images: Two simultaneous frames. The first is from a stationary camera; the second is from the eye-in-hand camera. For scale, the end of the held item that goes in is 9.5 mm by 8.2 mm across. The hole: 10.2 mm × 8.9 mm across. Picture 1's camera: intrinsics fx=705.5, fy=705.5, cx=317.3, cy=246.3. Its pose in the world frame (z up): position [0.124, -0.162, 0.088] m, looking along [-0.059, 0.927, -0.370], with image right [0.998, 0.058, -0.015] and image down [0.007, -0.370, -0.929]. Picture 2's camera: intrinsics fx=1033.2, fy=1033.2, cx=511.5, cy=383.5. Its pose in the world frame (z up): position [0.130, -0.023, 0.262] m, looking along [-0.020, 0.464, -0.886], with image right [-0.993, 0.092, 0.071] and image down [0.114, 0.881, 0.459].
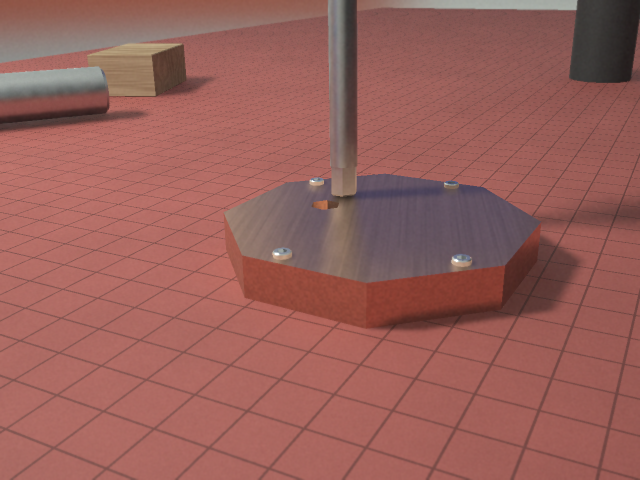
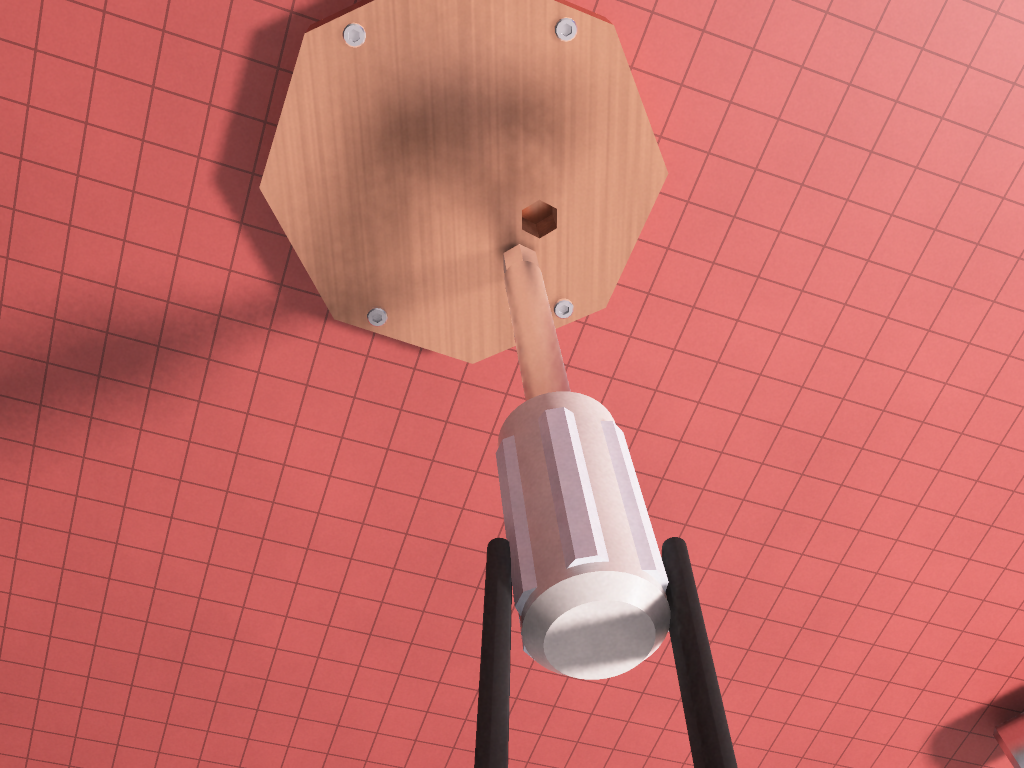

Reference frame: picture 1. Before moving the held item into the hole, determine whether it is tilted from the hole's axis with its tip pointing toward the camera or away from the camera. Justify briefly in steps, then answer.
If it were straight, the held item would be seen about 73° from end-on
It's seen about 79° from end-on
Its back end leans 79 - 73 = 6° away from the camera, so its tip points toward the camera
Final answer: toward

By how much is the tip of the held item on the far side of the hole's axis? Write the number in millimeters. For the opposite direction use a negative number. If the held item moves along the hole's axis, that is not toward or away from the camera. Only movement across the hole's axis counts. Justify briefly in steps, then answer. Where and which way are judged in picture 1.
Picture 1: tip at x=344, y=194, hole at x=325, y=204
Picture 2: tip at x=519, y=259, hole at x=539, y=219
Let g be the gap along the axis, d the offset away from picture 1's camera, and s the offset to the right in picture 1
s ≈ 6.4 mm
In picture 1 it looks 3.6 mm out along the axis: 0.95 g + 0.31 d = 3.6
In picture 2 it looks 8.3 mm out along the axis: 0.33 g + 0.93 d - 0.15 s = 8.3
Solving: g = 0.6 mm, d = 9.7 mm
Final answer: 9.7

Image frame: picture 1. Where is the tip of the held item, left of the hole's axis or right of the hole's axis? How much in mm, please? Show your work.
Tip at x=344, y=194, hole at x=325, y=204
Gap along the axis ≈ 0.6 mm
Pushed straight in, it lands at x=344, y=195
Its miss has a component of 18.8 px right
Scale that way ≈ 2.94 px/mm
Offset = 18.8 / 2.94 = 6.4 mm
Final answer: 6.4 mm right
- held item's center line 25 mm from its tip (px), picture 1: x=343, y=121
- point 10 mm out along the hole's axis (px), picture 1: x=325, y=175
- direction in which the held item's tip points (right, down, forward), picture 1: [0.02, 0.96, 0.27]
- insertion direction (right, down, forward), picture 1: [0.02, 0.93, 0.37]
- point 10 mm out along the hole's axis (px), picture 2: x=543, y=232
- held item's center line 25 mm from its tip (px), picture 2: x=529, y=307
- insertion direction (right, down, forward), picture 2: [-0.07, -0.46, 0.89]
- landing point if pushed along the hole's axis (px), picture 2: x=519, y=259
